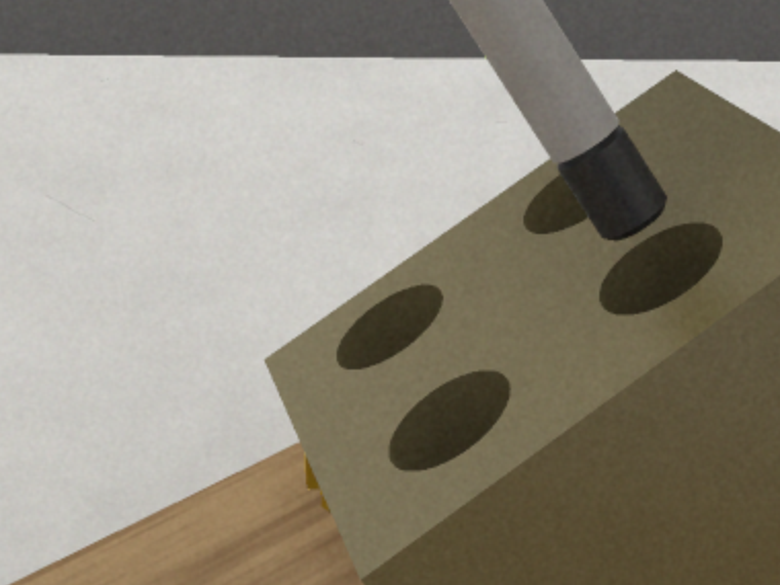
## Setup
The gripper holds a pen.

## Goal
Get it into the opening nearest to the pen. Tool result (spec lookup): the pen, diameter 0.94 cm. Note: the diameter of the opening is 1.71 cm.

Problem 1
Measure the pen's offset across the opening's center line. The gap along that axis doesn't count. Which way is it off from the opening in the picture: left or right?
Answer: Right

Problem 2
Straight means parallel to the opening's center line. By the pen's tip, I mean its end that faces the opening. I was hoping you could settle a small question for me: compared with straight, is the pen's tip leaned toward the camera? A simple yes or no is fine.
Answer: Yes
